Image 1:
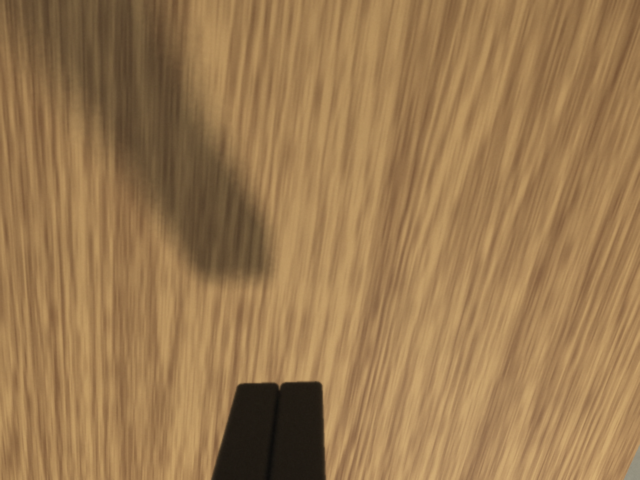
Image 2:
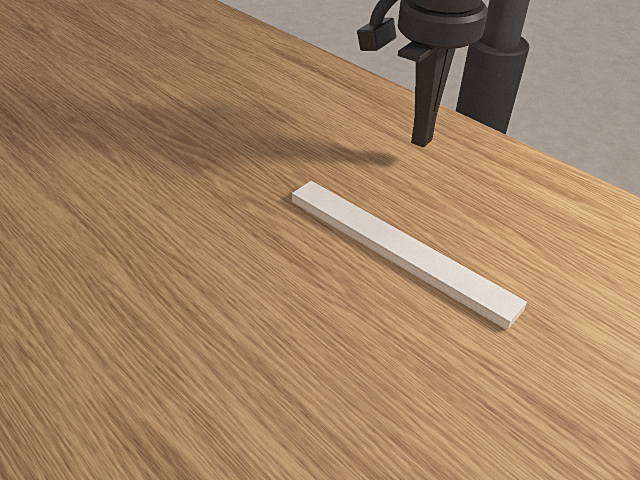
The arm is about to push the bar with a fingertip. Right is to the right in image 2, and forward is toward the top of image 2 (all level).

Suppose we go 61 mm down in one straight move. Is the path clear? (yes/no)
no
